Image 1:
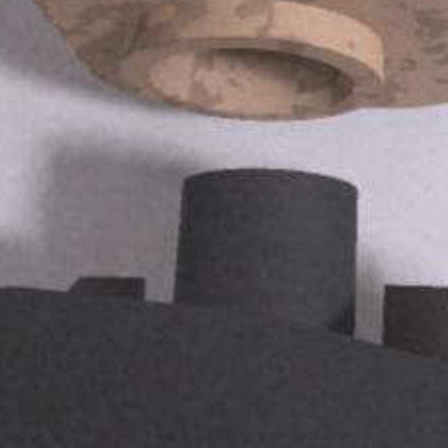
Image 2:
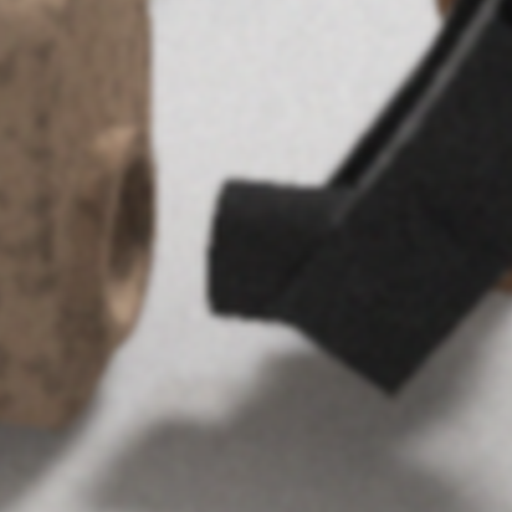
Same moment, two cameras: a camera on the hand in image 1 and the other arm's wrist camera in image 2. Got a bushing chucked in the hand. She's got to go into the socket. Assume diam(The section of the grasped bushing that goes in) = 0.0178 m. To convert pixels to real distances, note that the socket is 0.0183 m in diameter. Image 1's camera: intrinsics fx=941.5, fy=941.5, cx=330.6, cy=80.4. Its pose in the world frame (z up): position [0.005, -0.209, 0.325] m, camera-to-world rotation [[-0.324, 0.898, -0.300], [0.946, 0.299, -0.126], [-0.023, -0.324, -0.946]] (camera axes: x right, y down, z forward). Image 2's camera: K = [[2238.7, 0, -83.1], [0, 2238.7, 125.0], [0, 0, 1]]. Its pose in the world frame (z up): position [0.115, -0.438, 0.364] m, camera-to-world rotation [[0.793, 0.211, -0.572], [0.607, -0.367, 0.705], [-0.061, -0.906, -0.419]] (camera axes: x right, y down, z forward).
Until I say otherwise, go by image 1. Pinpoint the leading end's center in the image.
(270, 188)
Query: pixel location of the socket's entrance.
(252, 84)
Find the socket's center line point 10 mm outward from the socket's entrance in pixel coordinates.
(247, 177)
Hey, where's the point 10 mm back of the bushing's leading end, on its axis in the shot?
(265, 288)
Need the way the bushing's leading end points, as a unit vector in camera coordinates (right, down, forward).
[0.03, -0.95, 0.32]
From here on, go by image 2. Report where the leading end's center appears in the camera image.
(221, 246)
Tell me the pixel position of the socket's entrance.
(131, 239)
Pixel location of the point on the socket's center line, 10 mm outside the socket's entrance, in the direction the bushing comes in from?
(210, 248)
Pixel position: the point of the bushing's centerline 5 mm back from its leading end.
(260, 251)
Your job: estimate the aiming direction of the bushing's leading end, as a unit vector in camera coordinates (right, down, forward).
[-0.94, -0.09, 0.34]
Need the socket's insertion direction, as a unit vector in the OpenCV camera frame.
[-0.94, -0.09, 0.34]
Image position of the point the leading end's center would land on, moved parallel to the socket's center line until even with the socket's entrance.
(137, 237)
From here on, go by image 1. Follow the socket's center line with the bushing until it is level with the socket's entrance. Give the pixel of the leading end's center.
(276, 87)
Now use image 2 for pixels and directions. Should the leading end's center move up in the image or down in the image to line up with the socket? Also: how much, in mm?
0.3 mm down
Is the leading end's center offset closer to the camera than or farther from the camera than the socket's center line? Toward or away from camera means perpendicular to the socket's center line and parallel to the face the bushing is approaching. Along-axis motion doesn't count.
Farther
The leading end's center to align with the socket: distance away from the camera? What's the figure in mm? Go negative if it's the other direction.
-2.5
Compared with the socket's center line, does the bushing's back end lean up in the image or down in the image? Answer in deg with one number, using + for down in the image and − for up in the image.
0
